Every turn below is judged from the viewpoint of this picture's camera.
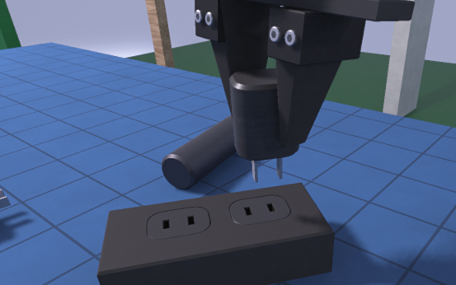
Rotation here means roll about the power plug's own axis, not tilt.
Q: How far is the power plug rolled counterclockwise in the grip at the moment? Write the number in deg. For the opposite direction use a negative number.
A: -29

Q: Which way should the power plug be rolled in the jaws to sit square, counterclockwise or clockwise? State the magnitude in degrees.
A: 29° counterclockwise
